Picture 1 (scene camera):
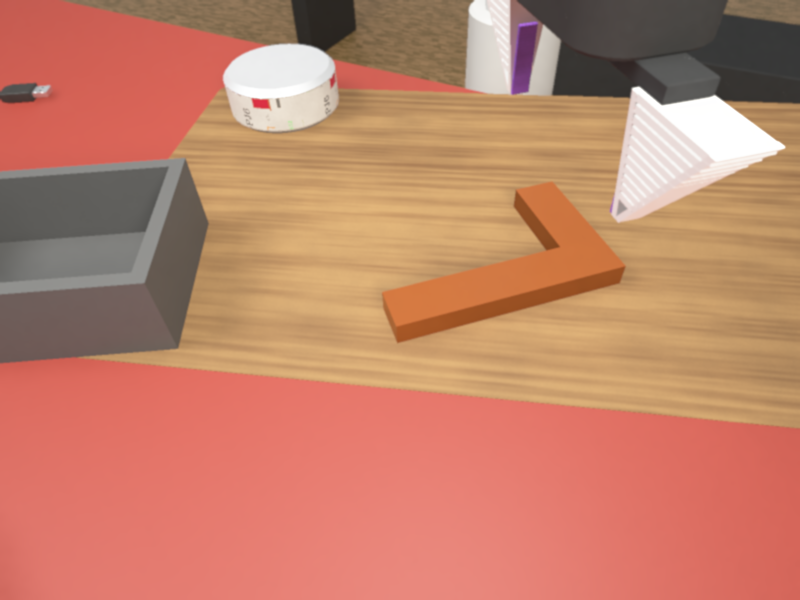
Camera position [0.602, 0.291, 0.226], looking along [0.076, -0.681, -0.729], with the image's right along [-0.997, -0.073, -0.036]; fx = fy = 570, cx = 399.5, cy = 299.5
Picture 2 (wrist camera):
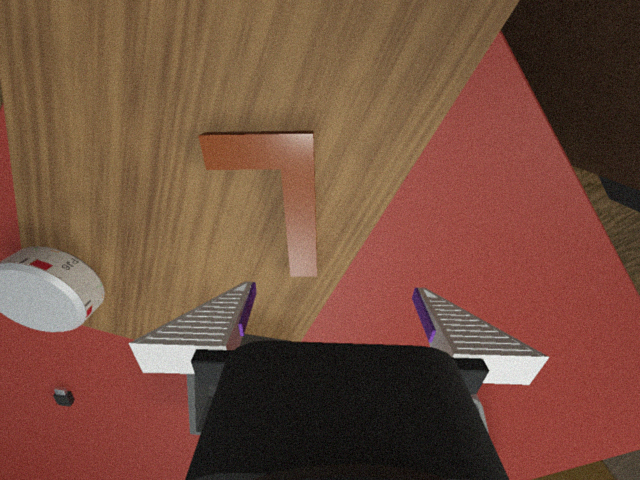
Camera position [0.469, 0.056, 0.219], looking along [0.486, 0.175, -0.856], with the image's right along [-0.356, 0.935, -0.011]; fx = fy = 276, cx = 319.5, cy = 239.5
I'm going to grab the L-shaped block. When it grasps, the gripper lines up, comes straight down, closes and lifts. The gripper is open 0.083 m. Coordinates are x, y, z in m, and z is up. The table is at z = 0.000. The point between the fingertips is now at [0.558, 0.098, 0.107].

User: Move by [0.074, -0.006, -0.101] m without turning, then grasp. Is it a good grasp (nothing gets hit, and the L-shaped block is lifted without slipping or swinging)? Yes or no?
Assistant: Yes

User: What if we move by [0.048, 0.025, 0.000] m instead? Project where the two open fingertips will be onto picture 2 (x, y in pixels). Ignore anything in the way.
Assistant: [276, 352] and [407, 357]

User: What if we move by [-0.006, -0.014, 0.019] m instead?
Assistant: [221, 298] and [404, 304]

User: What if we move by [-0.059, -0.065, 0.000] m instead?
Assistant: [129, 129] and [346, 138]

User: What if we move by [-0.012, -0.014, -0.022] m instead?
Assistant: [246, 239] and [392, 244]
